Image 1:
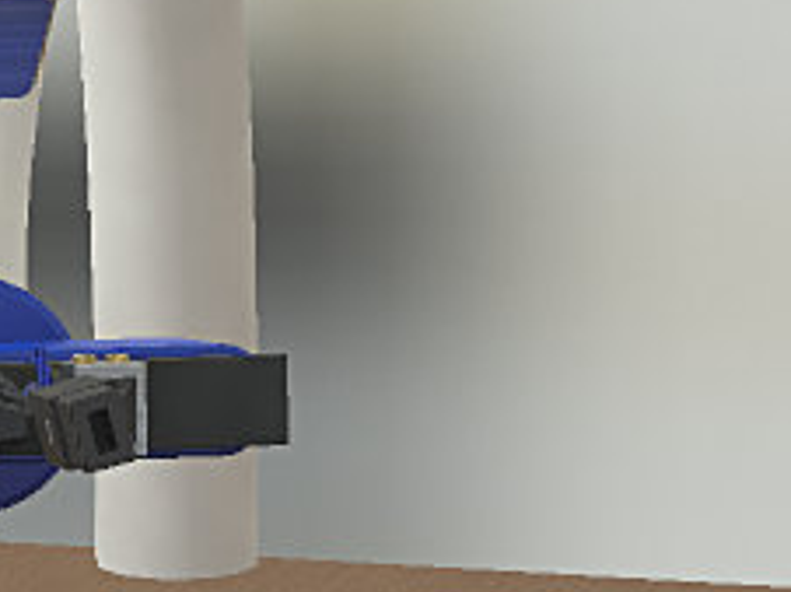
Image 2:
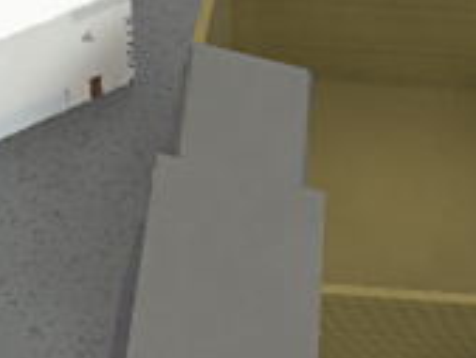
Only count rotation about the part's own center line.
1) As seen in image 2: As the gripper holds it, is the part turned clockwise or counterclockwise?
Clockwise
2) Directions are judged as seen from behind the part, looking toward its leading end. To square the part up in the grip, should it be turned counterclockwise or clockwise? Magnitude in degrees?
14.3 deg counterclockwise
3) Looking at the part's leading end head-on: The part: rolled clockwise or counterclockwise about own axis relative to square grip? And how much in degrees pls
14.3 deg counterclockwise
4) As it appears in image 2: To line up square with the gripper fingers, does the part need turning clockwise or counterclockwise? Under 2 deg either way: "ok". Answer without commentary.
Counterclockwise
